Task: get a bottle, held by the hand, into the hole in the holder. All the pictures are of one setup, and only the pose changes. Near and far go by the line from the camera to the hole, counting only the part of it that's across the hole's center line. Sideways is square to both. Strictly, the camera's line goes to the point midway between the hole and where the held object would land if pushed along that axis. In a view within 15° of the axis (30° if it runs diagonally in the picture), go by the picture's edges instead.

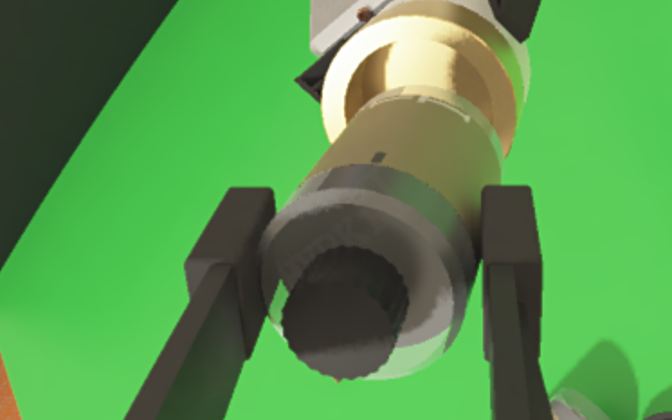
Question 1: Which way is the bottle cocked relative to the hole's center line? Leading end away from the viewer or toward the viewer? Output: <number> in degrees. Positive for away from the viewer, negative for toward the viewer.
0

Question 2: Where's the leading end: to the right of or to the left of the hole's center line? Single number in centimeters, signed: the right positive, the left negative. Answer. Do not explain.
0.7
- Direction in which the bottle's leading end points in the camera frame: [0.14, -0.41, 0.90]

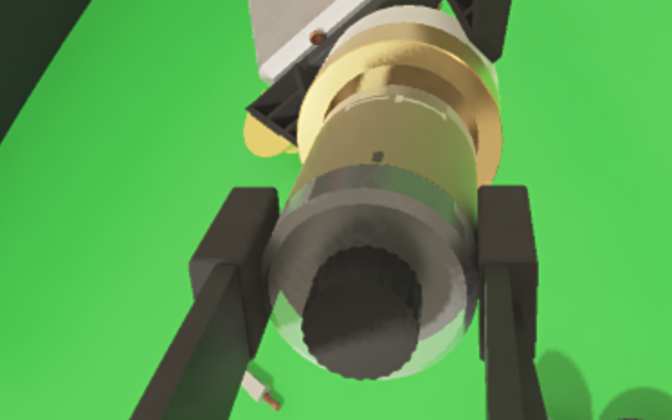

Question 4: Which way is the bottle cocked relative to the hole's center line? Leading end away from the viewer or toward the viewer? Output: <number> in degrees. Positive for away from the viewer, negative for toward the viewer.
0

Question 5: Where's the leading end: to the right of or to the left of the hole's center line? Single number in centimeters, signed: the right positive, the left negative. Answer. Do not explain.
0.0
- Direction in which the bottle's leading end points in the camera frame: [0.00, -0.41, 0.91]

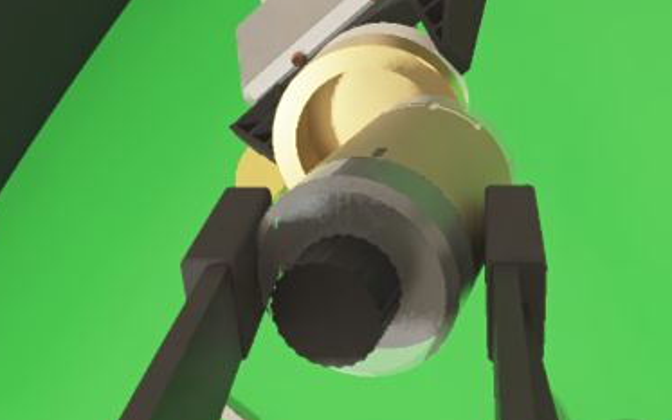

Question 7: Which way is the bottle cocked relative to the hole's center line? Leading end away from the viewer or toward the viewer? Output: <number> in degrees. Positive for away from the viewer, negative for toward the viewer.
-4

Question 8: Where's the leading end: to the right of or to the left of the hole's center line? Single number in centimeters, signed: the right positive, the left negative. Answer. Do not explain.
1.8
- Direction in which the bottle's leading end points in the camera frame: [0.20, -0.34, 0.92]

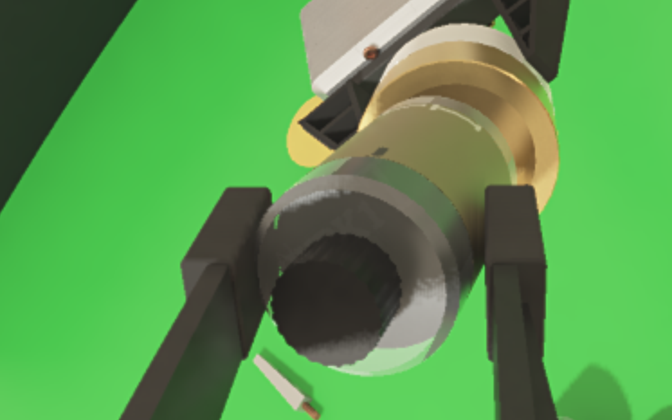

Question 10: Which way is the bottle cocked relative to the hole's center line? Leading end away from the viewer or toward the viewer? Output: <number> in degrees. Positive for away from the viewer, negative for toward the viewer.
2

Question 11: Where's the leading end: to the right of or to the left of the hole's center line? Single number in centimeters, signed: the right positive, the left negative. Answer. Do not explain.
-0.4
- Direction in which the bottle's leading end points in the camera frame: [0.20, -0.33, 0.92]

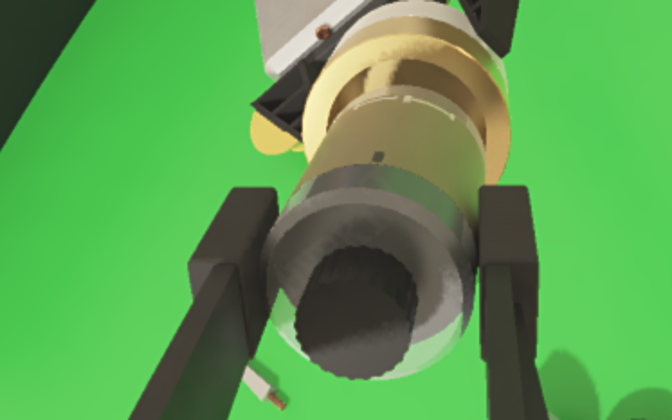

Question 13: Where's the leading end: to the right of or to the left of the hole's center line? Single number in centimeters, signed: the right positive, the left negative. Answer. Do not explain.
0.1
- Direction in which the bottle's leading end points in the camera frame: [0.04, -0.41, 0.91]

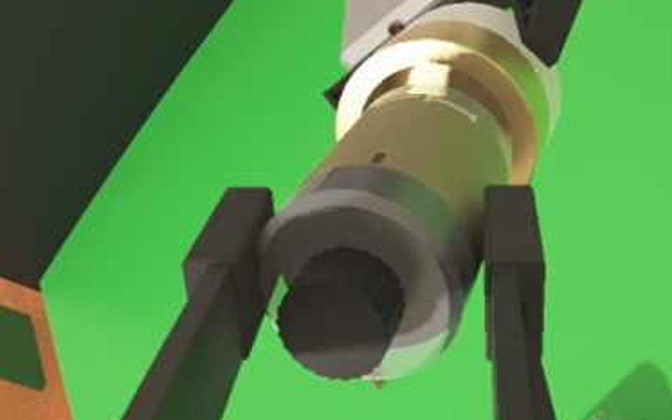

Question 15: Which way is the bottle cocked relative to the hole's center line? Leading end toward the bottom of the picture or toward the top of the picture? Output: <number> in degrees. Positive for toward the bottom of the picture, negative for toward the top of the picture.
0

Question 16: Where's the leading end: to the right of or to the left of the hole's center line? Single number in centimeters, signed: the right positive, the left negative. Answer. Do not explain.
0.3
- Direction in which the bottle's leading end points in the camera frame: [0.18, -0.42, 0.89]

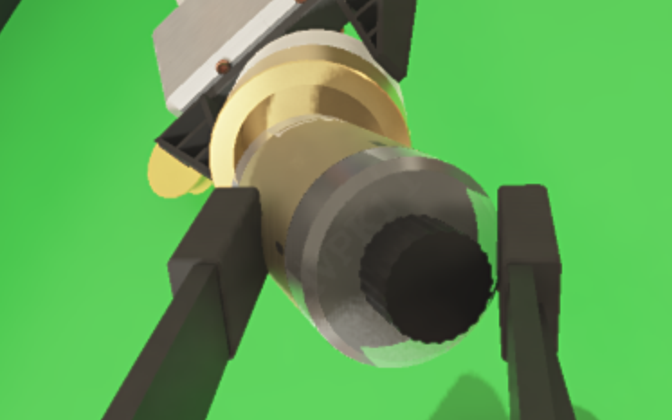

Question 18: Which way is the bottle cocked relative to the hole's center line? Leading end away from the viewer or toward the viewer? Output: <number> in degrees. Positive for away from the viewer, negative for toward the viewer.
11

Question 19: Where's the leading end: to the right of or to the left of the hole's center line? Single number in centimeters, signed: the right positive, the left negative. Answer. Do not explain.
0.1
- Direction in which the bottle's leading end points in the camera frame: [-0.45, -0.21, 0.87]

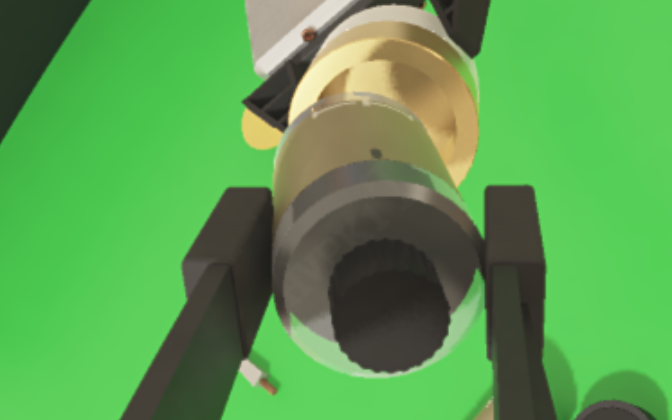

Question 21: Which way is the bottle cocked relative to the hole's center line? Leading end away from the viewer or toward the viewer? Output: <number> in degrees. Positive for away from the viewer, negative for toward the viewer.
6

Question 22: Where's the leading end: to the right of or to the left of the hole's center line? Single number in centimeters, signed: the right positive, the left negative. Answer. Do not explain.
-0.4
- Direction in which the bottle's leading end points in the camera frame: [-0.20, -0.37, 0.91]
